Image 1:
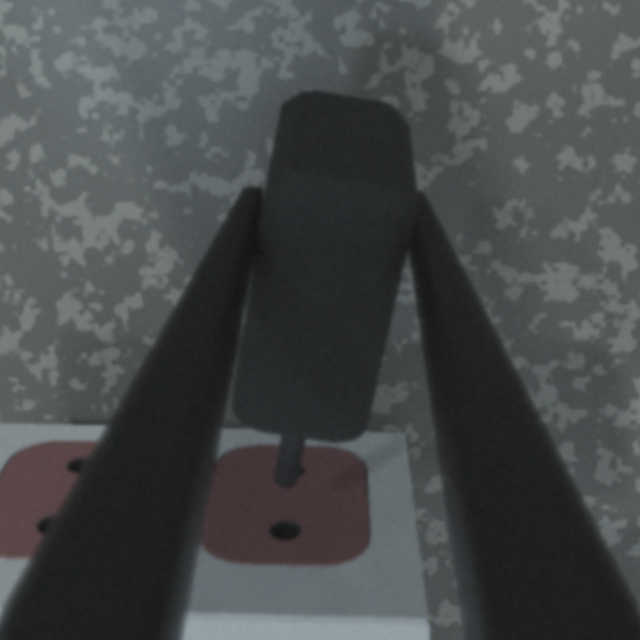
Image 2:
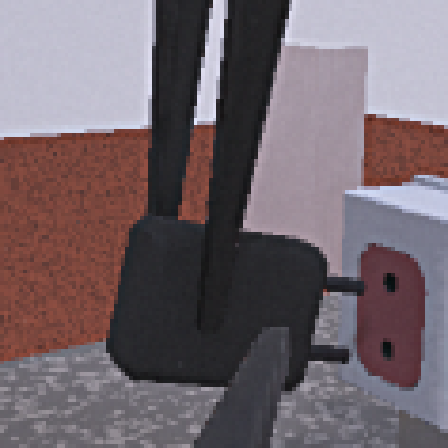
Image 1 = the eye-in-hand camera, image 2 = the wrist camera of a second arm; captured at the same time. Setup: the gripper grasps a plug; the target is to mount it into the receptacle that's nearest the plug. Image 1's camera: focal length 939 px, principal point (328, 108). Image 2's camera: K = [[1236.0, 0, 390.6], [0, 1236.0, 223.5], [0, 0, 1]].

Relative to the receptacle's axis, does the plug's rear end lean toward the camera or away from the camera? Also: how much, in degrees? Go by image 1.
Toward, 12°
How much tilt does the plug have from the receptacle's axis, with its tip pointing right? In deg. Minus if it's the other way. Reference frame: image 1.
-8
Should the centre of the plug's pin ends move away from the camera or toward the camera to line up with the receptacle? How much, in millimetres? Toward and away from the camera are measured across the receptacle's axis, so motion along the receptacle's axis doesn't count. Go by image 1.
0 mm
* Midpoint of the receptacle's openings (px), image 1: (288, 498)
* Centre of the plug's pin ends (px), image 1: (288, 442)
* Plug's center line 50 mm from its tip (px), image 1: (332, 210)
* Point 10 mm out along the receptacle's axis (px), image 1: (288, 450)
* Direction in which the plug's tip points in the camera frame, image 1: [-0.16, 0.91, 0.38]
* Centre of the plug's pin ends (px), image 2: (355, 322)
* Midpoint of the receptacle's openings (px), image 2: (388, 316)
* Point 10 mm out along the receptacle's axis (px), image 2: (359, 321)
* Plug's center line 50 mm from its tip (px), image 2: (182, 301)
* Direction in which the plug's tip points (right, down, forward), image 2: [0.84, 0.14, 0.52]
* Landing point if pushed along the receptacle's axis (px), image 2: (388, 316)
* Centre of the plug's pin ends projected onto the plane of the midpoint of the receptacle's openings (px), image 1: (288, 498)
